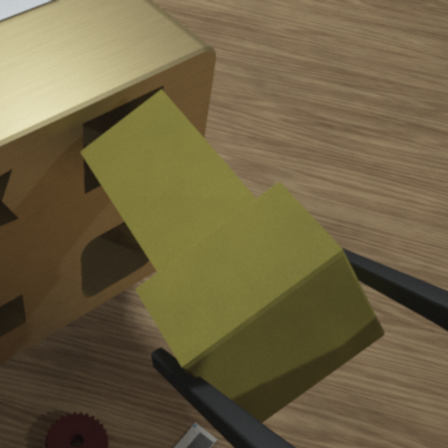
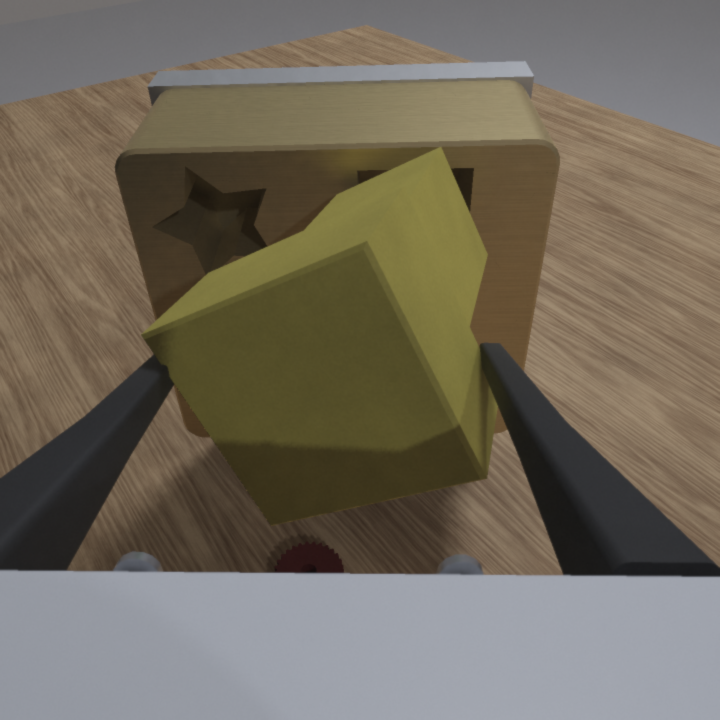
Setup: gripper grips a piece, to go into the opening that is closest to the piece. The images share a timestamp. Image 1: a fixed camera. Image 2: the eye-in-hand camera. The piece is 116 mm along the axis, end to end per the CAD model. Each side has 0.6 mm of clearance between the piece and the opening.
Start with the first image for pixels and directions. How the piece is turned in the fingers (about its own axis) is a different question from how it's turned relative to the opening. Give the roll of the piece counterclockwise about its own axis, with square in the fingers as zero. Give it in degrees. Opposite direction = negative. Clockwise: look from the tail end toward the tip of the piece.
28
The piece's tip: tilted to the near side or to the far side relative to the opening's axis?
far side
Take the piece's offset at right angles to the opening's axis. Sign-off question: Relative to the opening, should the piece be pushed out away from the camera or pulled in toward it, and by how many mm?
Out away from the camera, 7.1 mm
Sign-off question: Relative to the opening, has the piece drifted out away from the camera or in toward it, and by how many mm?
In toward the camera, 7.1 mm
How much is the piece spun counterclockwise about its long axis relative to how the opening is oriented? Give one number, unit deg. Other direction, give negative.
27
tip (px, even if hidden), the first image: (142, 149)
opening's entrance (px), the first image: (123, 141)
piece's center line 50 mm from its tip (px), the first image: (197, 222)
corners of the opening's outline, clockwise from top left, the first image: (82, 123), (163, 85), (157, 155), (84, 194)
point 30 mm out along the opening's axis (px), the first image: (166, 182)
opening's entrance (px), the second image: (413, 221)
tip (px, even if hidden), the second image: (412, 223)
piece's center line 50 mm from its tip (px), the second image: (380, 281)
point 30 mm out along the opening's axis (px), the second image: (418, 264)
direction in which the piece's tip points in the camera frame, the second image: [0.25, -0.51, 0.82]
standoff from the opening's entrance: 14.9 mm
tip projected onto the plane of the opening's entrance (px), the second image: (410, 203)
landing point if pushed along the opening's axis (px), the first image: (120, 129)
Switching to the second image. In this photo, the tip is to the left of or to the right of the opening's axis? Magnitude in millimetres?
left, 0.6 mm
